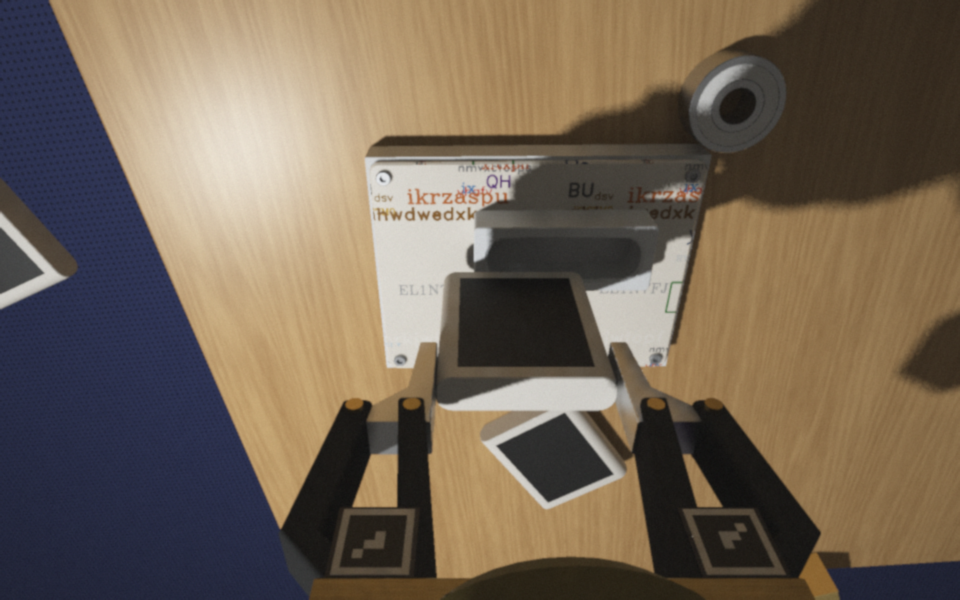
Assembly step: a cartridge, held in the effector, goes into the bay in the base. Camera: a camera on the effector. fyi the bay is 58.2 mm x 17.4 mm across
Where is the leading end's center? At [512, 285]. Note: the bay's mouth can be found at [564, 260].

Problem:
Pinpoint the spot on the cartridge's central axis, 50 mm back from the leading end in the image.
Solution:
[522, 365]
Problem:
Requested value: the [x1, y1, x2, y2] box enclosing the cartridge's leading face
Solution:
[443, 271, 581, 300]
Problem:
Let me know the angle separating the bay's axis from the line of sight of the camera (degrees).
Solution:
29.1°
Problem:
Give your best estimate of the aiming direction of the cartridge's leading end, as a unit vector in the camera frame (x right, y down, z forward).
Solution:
[0.00, -0.53, 0.85]
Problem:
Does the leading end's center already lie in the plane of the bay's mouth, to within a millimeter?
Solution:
Yes
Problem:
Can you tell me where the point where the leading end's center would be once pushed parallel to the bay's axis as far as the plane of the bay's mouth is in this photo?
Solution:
[512, 285]
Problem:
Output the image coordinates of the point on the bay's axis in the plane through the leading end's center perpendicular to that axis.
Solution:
[564, 260]
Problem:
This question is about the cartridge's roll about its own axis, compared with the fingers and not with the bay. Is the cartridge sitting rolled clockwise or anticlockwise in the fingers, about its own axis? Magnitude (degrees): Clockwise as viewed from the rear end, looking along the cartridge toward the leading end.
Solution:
0.0°
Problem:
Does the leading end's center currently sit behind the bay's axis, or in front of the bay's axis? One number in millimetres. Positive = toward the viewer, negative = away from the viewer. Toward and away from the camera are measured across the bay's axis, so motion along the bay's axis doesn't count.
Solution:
-6.3
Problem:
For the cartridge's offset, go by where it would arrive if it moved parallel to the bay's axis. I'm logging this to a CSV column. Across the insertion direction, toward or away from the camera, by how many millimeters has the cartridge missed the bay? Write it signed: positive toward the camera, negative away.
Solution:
-6.3
